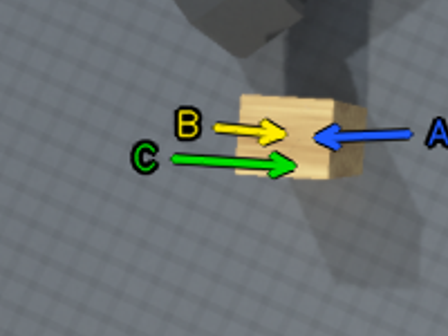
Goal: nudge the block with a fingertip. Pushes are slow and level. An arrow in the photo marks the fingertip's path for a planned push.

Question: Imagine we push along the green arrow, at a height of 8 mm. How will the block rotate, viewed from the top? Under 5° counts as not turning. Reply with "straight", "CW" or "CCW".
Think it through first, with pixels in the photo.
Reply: The push goes from (175, 158) to (290, 166).
In the photo, it goes mostly right.
The center of mass is at (307, 138). Projected to the push's height, it's at (319, 138).
The push's line passes below the center of mass.
Pushing right, below the center of mass, turns it counterclockwise.
Answer: CCW
